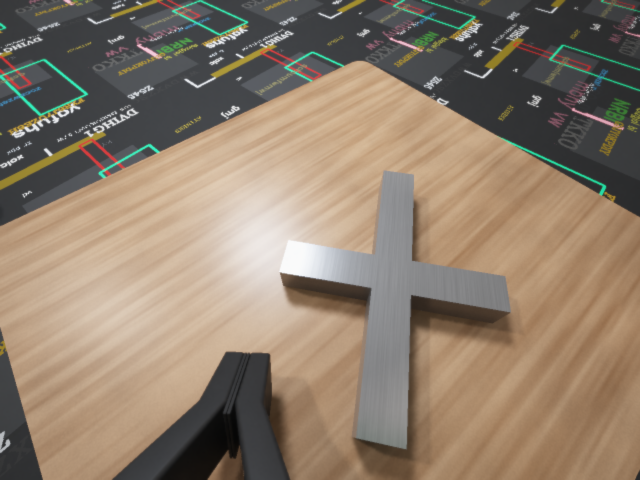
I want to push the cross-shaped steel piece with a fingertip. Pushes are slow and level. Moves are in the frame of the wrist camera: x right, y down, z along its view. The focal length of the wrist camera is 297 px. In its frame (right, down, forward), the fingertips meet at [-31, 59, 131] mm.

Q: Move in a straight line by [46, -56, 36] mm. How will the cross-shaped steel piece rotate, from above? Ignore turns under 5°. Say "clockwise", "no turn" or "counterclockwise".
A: clockwise
